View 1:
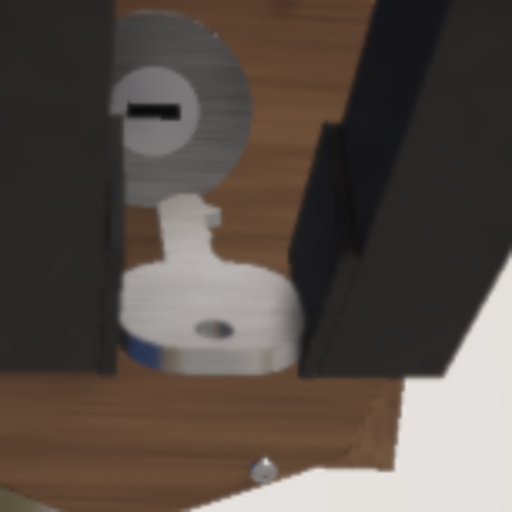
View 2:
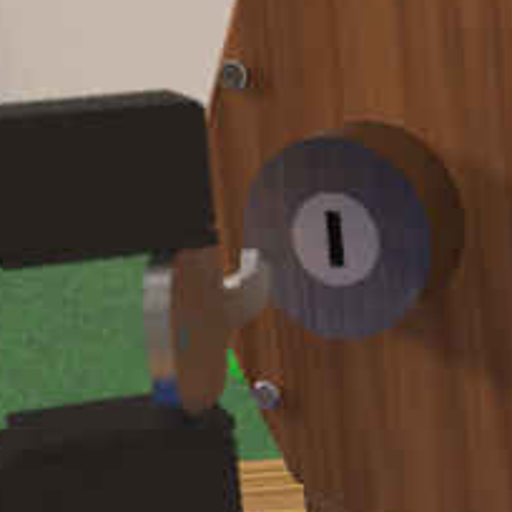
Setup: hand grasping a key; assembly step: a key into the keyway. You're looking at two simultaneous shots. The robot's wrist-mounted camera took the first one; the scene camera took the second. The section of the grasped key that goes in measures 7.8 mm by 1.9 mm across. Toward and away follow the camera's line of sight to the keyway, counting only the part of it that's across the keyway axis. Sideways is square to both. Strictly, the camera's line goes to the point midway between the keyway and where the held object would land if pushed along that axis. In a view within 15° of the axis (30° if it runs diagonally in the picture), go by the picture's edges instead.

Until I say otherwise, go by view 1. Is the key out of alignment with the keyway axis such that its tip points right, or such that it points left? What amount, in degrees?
Left, 2°

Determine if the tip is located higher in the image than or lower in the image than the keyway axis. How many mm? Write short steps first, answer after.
Tip at (187, 201), keyway at (153, 111)
Gap along the axis ≈ 34.8 mm
Pushed straight in, it lands at (177, 156)
Its miss has a component of 44.6 px down in the image
Scale that way ≈ 6.43 px/mm
Offset = 44.6 / 6.43 = 6.9 mm
Final answer: Lower, 6.9 mm

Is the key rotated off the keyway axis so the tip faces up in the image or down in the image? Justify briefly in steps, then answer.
Tip at (187, 201)
30 mm back along its center line: (208, 314)
If it were straight, that would be at (200, 259)
The difference has a component of 56.7 px down in the image
At about 9.33 px/mm, that's 56.7 / 9.33 = 6.1 mm
Its rear end leans asin(6.1 / 30) = 12° that way, so its tip points up in the image
Final answer: Up
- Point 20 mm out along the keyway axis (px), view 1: (156, 129)
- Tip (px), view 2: (263, 272)
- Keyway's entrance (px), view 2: (335, 239)
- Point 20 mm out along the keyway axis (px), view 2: (271, 272)
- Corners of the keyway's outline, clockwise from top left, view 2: (325, 211), (340, 211), (345, 267), (330, 267)
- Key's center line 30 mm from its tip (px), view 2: (187, 325)
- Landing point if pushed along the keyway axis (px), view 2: (375, 213)

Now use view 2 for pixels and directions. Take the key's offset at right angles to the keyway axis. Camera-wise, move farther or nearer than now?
Farther

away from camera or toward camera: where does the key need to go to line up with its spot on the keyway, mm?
away from camera, 7.9 mm
